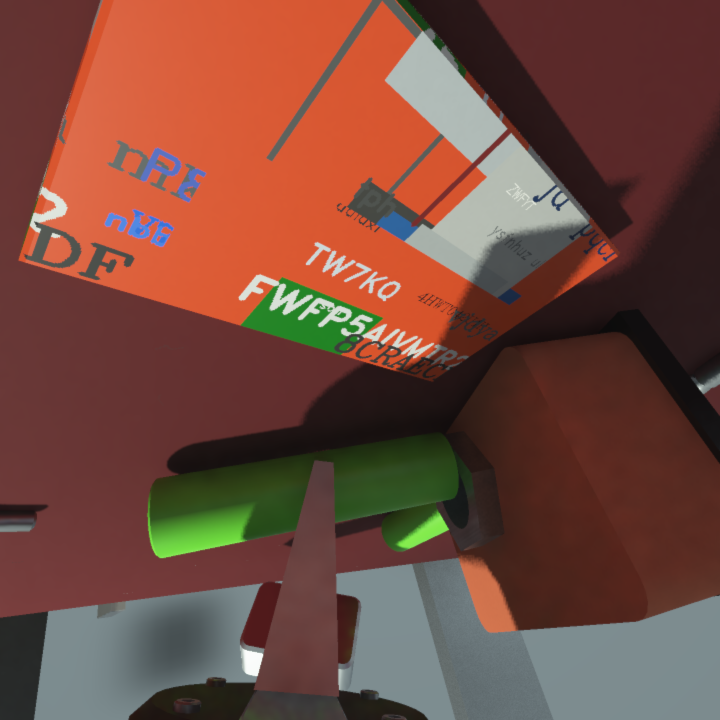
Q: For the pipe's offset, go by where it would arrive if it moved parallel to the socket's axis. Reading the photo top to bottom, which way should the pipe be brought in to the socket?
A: Toward the bottom

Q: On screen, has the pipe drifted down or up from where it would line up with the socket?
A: Up
